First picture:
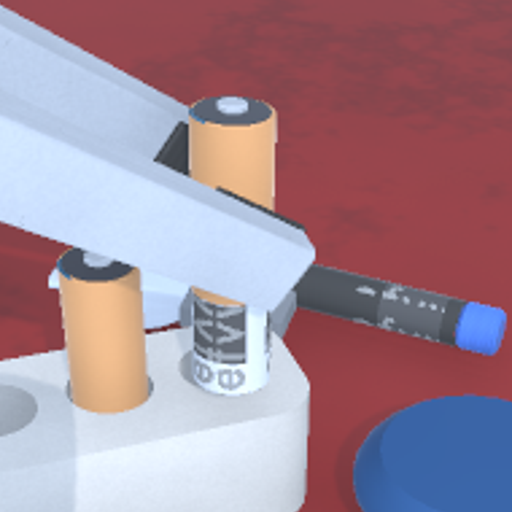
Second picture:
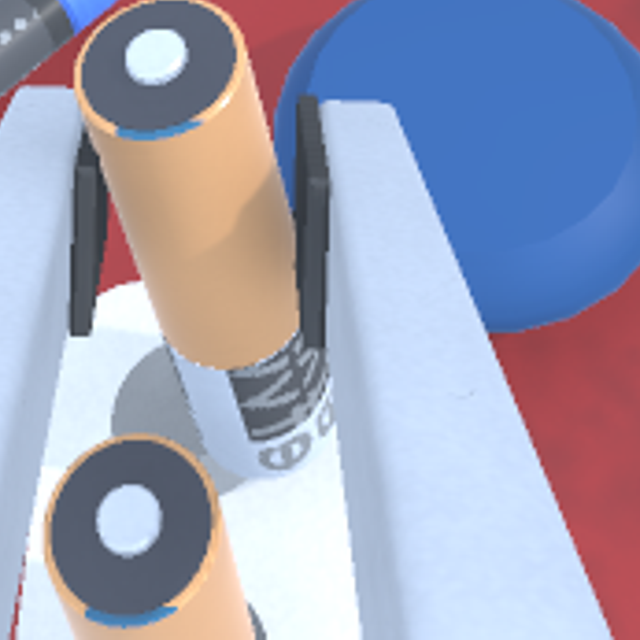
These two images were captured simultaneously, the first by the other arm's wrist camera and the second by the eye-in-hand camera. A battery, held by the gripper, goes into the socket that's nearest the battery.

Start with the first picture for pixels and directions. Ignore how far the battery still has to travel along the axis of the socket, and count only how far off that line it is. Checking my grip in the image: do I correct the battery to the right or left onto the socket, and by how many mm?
Left, 2 mm
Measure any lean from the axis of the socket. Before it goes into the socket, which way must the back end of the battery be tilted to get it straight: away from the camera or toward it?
The back end must be tilted 4.2° toward the camera.
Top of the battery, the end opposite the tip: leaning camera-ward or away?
Away
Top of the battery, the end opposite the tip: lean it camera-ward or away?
Camera-ward
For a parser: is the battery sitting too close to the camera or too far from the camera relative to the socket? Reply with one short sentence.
It is too close to the camera.
